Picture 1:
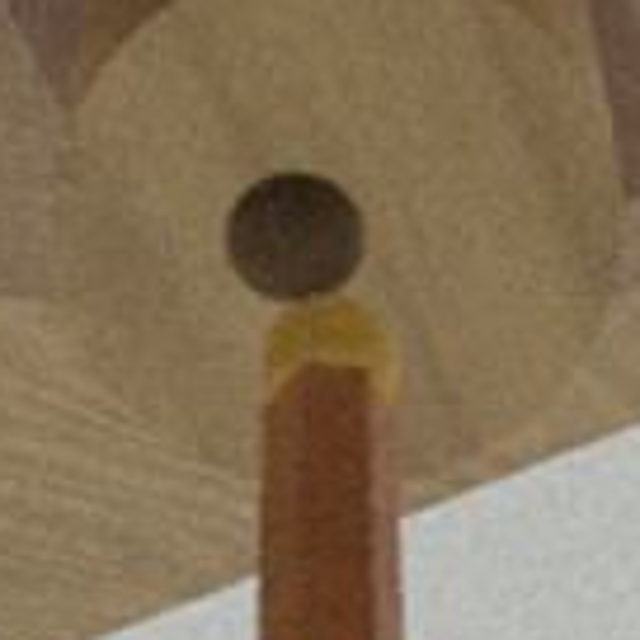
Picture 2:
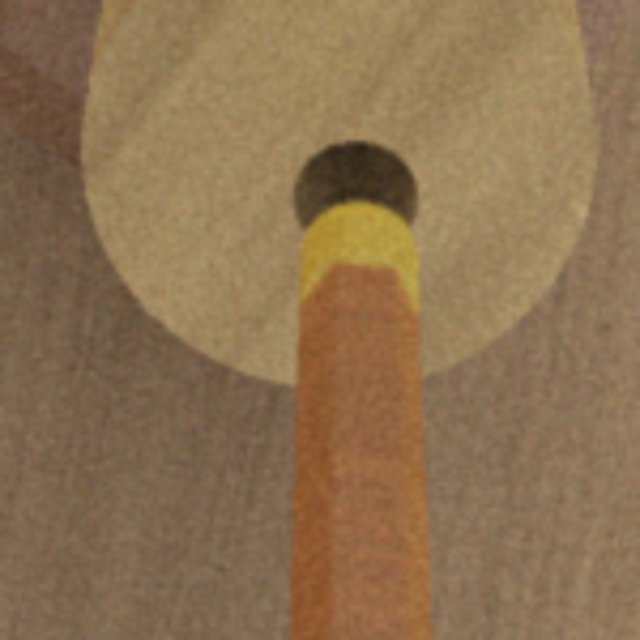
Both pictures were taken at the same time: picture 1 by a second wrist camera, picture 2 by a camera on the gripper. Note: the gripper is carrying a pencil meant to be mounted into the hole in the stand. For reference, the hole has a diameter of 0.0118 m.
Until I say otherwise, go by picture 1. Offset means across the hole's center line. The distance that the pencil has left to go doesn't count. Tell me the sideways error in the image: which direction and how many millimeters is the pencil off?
Right, 3 mm

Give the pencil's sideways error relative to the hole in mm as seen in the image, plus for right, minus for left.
+3 mm

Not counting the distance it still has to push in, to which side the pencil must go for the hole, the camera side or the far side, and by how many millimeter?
To the camera side, 2 mm.
